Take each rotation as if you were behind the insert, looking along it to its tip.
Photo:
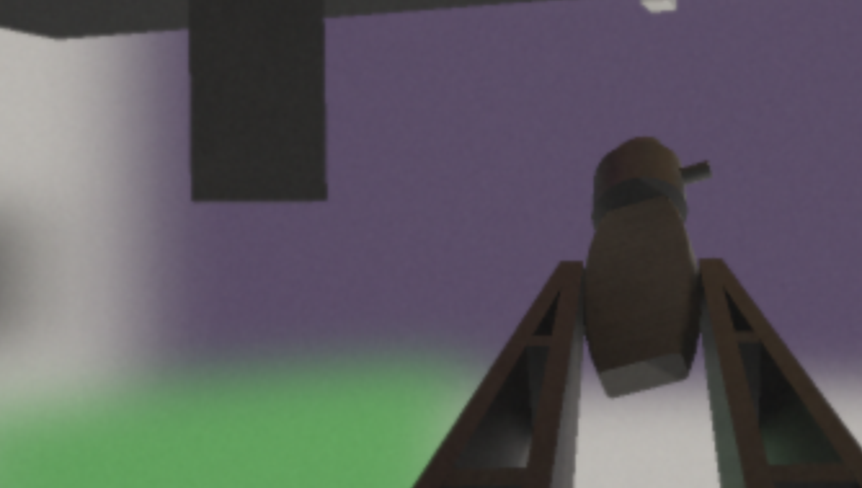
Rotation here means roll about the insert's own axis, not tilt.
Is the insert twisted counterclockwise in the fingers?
yes

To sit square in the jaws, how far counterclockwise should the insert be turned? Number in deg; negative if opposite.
-17
